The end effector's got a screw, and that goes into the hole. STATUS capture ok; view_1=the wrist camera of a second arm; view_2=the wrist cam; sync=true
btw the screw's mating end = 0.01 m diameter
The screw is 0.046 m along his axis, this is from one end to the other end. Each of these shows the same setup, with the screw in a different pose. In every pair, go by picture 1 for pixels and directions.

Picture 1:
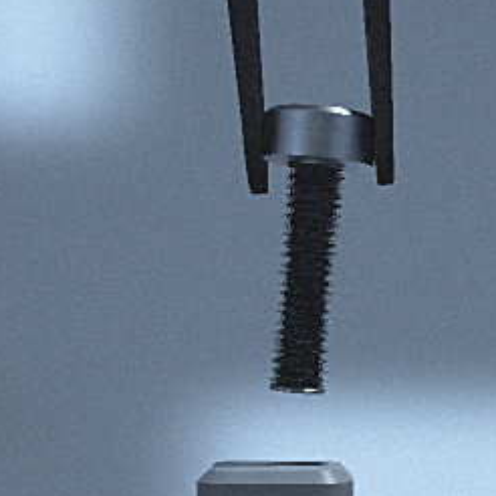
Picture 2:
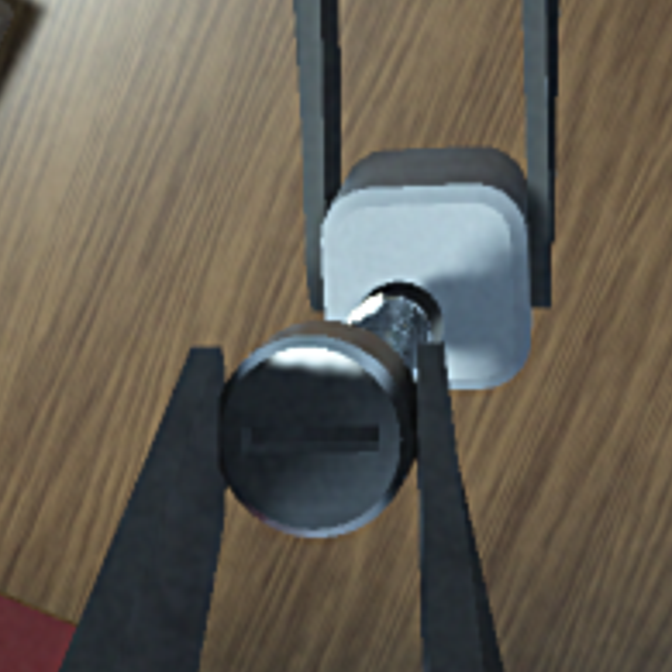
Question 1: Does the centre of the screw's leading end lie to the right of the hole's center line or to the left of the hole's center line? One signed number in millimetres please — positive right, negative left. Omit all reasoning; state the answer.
0.0
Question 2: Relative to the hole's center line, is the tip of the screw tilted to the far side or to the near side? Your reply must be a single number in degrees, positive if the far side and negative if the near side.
4
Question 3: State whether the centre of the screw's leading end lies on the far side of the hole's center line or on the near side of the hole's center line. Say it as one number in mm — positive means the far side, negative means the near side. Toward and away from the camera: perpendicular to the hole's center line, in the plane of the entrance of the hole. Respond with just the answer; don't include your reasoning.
-1.8
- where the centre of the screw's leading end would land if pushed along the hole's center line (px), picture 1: (296, 464)
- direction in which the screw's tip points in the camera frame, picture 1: [-0.09, 1.00, 0.04]

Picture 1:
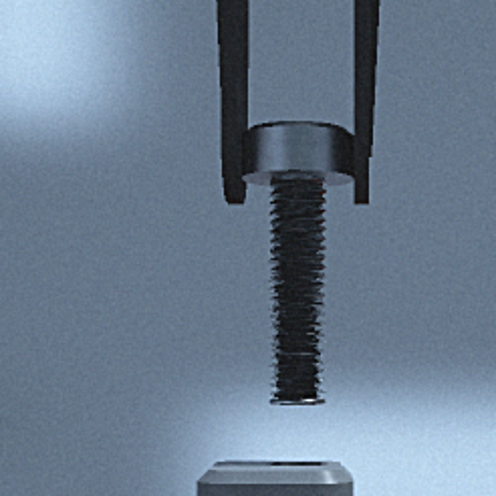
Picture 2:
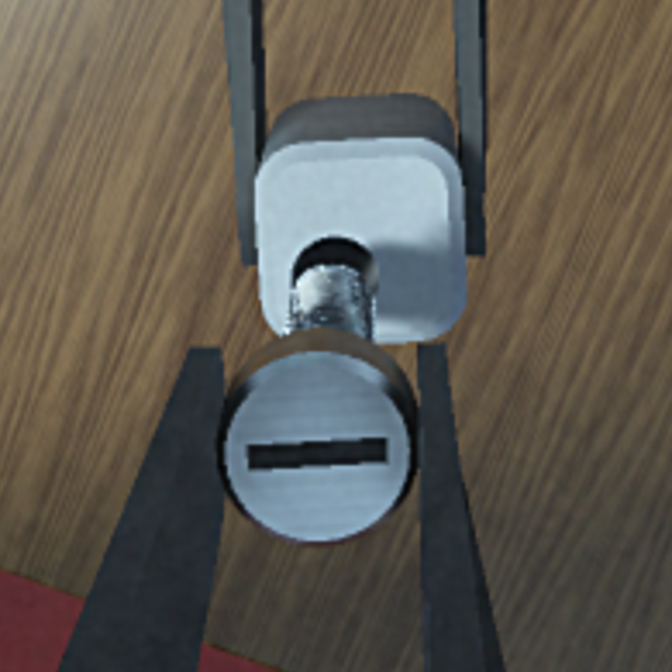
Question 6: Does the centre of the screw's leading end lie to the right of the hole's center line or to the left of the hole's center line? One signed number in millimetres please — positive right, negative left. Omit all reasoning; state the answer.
0.0
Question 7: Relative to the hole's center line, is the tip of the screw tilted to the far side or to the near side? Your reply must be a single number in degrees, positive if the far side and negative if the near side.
0
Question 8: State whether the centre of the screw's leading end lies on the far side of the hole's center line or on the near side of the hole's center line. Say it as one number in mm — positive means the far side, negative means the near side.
0.0
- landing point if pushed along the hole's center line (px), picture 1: (297, 463)
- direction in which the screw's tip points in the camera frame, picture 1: [0.00, 1.00, -0.02]
